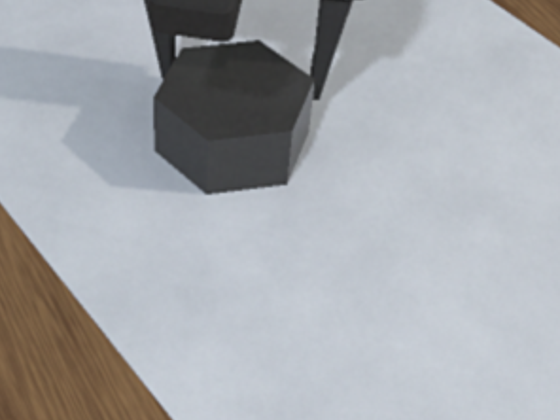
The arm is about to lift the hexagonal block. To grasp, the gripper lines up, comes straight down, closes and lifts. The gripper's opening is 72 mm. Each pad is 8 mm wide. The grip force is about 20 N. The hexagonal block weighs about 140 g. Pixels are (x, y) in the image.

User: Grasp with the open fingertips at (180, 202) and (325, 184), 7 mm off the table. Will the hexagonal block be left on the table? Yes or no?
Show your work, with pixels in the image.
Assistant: Way in: clear.
Between the pads: nothing. They close 5 mm to the side of it.
Answer: Yes
